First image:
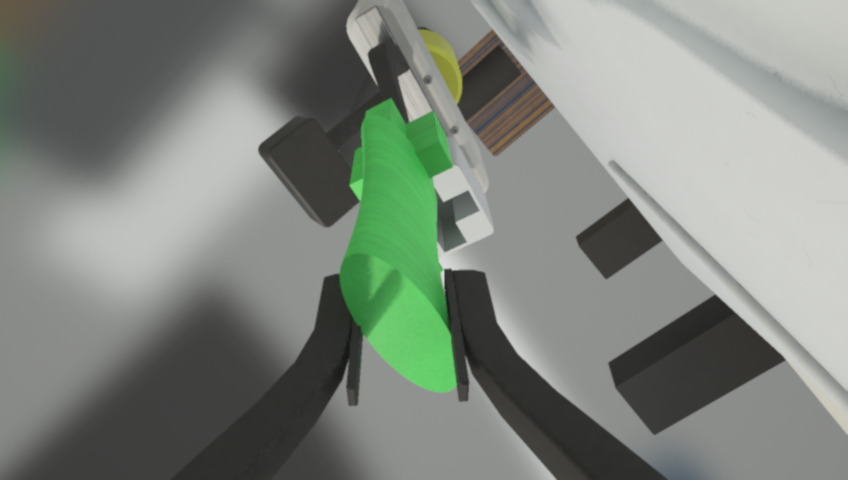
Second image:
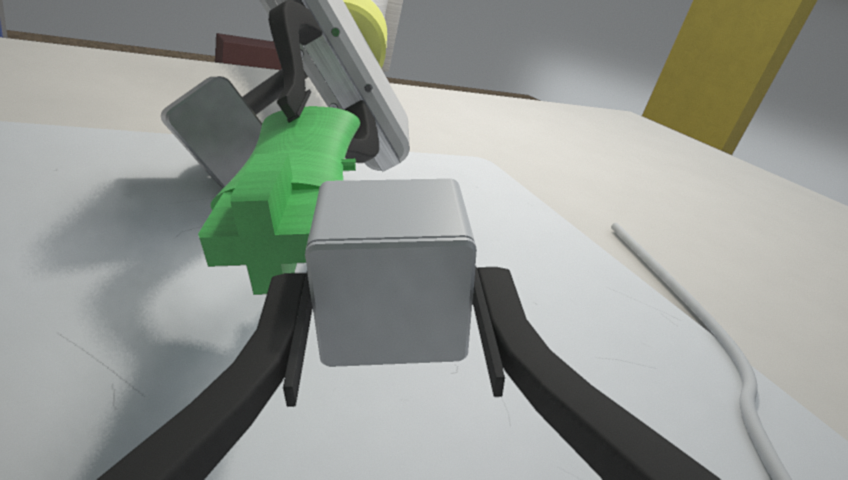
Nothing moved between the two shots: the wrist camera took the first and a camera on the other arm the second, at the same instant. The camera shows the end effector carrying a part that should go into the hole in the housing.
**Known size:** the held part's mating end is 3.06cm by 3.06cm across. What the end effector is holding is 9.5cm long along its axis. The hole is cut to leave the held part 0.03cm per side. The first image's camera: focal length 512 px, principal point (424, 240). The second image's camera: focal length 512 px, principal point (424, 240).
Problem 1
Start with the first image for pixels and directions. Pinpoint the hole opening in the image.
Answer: (437, 217)

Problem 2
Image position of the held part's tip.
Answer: (400, 141)

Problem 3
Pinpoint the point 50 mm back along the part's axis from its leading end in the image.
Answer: (401, 212)

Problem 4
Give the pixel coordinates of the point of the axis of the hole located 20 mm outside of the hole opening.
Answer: (440, 246)

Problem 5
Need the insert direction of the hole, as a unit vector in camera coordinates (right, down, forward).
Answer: [-0.02, -0.54, 0.84]

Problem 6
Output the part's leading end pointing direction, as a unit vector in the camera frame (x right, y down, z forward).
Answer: [-0.05, -0.55, 0.84]

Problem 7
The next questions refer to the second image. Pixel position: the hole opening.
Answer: (391, 238)

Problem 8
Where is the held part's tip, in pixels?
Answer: (260, 250)

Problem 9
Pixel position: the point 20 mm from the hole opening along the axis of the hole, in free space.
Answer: (390, 200)

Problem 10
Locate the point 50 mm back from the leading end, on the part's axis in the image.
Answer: (292, 169)

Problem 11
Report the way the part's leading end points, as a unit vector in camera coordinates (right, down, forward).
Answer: [0.05, 0.54, -0.84]

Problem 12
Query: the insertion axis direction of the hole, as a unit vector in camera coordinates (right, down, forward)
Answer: [0.07, 0.55, -0.83]

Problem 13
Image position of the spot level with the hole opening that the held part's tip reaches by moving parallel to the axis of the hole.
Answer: (259, 251)

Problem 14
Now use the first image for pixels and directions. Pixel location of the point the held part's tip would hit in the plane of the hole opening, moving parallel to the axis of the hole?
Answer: (400, 140)

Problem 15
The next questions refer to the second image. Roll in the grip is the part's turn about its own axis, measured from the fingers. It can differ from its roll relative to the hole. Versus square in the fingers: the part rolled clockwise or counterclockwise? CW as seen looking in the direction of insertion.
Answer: Counterclockwise

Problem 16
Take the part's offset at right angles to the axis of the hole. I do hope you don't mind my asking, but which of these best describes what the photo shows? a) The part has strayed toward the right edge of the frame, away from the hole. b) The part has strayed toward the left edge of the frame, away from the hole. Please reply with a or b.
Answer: b

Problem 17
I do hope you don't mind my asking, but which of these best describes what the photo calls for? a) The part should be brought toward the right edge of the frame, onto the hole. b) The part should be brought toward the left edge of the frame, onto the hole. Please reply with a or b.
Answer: a

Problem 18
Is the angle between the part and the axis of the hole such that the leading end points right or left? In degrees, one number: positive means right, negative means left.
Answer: -1

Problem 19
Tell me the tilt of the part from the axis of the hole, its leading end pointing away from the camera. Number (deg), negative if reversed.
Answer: -1

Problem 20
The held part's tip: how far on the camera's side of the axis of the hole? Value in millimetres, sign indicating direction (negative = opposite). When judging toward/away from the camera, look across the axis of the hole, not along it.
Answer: -10.6

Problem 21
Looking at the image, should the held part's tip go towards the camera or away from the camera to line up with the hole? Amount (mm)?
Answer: Towards, 10.6 mm

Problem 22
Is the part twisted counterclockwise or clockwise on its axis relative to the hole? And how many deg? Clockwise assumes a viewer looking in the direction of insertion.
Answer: Clockwise, 2°

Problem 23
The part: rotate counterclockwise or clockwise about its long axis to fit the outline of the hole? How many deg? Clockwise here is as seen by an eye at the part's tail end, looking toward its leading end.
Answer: Counterclockwise, 2°

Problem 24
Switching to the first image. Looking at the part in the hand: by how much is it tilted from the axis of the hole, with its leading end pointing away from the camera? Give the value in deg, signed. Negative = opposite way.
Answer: -1

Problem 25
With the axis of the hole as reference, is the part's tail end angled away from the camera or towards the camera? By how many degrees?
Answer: Away, 1°

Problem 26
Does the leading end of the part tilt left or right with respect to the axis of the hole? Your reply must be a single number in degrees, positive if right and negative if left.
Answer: -1

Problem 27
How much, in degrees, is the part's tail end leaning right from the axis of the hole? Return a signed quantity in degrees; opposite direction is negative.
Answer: 1
